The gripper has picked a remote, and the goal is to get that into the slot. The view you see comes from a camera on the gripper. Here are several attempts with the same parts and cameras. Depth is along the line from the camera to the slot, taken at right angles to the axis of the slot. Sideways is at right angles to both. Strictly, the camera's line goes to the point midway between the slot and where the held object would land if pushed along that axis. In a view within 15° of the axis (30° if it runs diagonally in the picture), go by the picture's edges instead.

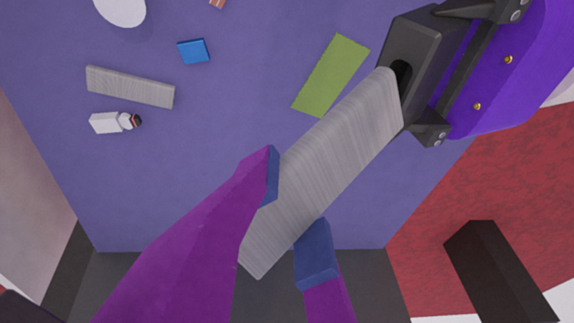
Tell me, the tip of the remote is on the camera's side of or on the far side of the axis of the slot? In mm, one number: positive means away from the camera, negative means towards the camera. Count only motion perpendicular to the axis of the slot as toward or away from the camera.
-4

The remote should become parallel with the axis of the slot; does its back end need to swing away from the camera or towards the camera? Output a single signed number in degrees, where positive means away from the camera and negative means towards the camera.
-18

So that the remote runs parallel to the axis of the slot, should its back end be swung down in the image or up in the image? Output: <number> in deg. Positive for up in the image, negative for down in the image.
9

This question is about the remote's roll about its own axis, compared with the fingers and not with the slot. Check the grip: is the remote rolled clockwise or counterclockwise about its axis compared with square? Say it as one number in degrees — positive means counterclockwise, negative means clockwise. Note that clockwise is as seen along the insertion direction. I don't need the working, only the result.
-16

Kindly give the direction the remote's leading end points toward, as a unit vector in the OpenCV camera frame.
[0.70, -0.65, 0.29]

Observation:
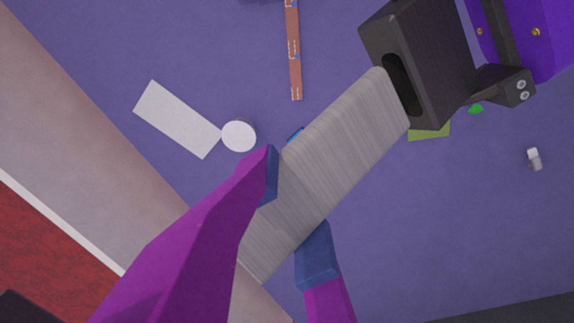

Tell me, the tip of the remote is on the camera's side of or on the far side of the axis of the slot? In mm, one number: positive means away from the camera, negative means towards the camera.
0

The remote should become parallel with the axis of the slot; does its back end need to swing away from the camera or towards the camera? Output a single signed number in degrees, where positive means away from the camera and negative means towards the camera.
0

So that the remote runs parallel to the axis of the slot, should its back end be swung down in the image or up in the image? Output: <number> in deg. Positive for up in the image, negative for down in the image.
0

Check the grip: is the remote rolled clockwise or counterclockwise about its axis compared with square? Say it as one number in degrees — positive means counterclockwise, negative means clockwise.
0

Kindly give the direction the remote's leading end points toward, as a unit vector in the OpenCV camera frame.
[0.70, -0.65, 0.29]

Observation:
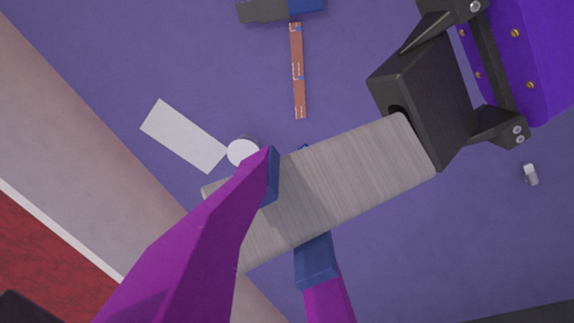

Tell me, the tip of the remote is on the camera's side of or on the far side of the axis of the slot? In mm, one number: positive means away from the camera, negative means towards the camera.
-8

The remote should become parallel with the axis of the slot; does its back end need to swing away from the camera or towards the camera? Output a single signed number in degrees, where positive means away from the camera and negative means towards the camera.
9

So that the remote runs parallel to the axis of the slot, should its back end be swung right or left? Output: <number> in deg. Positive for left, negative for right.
-19

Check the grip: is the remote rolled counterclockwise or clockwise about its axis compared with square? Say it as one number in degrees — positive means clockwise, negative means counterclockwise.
-31

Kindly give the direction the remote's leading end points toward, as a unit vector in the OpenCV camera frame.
[0.88, -0.34, 0.34]

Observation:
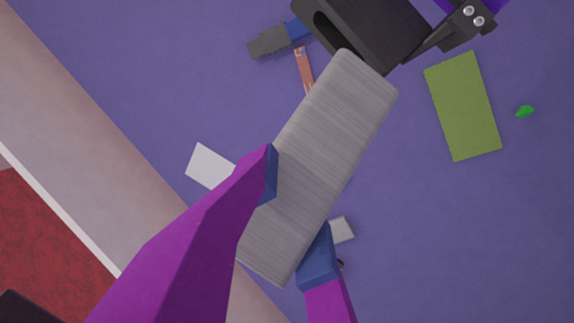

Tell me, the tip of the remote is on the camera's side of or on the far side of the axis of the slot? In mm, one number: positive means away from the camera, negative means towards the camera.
-12

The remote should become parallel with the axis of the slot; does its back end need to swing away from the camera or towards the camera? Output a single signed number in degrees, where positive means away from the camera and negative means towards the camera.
0

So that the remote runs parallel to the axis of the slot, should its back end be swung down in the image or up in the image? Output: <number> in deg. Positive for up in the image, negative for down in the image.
12

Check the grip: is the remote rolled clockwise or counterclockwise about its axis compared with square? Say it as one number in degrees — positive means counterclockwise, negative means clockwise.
22

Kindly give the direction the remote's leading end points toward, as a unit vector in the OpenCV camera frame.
[0.54, -0.80, 0.27]

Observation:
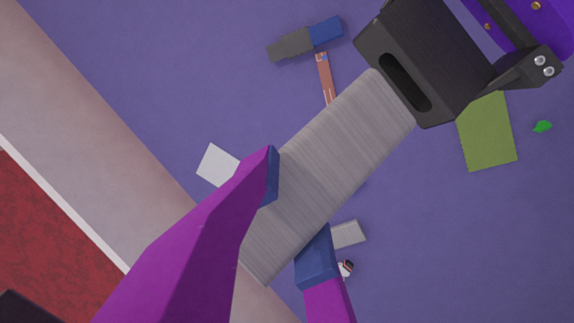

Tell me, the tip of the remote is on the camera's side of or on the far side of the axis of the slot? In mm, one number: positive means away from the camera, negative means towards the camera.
-2

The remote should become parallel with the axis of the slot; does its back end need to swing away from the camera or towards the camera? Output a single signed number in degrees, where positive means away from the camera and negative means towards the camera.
1

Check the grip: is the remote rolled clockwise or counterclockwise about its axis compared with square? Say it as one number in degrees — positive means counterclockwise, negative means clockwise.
17

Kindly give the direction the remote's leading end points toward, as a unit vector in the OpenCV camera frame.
[0.70, -0.65, 0.29]

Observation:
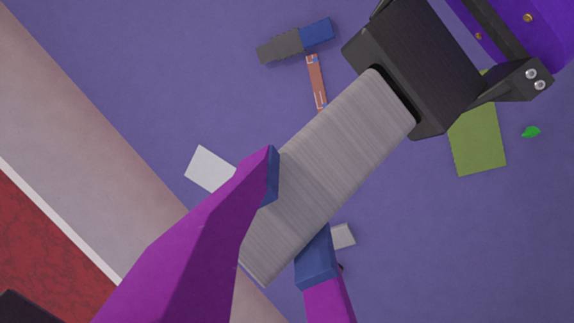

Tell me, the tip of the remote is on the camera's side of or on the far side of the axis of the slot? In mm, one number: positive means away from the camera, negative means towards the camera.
0

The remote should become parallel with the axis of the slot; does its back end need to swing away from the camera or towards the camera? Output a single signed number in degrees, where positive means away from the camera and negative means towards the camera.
0

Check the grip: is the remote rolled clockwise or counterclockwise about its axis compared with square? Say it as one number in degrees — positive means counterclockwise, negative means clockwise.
18

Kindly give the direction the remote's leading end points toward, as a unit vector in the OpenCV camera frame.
[0.70, -0.65, 0.30]

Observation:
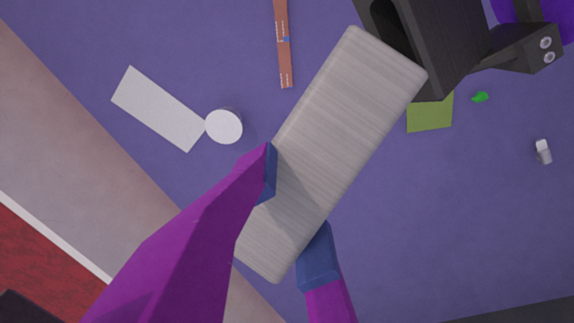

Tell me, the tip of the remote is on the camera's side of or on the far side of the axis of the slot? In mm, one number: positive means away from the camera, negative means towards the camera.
0

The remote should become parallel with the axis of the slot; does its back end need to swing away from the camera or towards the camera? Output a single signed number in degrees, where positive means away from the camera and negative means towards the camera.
-23

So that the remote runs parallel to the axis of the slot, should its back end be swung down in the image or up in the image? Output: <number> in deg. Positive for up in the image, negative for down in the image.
13

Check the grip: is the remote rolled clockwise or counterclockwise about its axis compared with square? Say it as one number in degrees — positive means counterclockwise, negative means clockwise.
26

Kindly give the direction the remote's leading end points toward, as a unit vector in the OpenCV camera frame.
[0.56, -0.82, -0.12]

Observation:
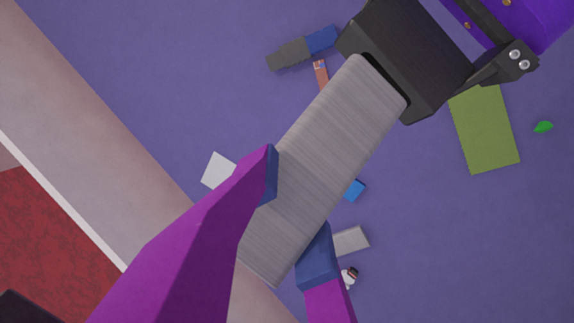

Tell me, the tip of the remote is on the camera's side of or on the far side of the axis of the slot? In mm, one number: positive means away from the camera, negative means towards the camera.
-12

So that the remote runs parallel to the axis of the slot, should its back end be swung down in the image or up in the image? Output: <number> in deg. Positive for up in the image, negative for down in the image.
8

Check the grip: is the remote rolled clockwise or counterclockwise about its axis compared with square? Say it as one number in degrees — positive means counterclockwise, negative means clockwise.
17

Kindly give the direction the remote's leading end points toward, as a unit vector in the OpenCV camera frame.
[0.60, -0.75, 0.26]
